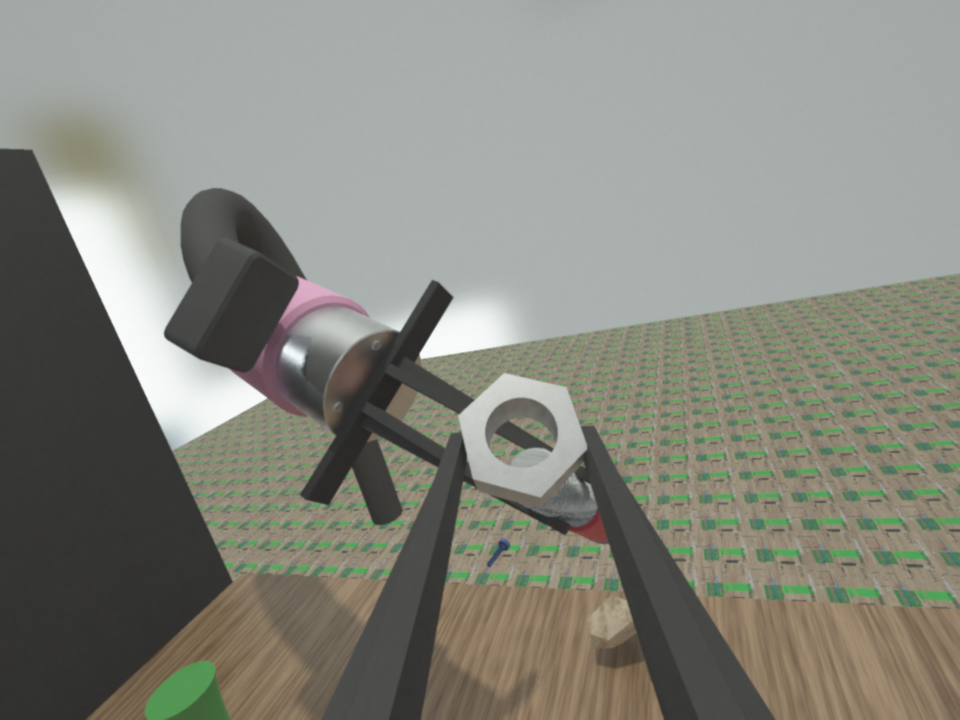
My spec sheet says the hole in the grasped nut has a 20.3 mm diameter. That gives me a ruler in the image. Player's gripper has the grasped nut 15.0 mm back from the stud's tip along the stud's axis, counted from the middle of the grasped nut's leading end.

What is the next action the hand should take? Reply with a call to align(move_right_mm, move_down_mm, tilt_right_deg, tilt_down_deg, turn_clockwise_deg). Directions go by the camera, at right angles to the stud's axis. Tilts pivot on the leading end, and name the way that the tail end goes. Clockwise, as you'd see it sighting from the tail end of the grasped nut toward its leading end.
align(-2.1, 5.1, -20, 0, 0)
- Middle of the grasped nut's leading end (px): (522, 448)
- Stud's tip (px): (533, 476)
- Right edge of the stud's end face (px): (559, 473)
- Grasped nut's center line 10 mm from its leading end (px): (521, 439)
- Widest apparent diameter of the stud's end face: 56 px
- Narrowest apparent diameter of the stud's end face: 51 px
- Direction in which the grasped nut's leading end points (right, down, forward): [0.09, 0.45, 0.89]
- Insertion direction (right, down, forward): [0.42, 0.41, 0.81]
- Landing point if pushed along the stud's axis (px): (538, 460)
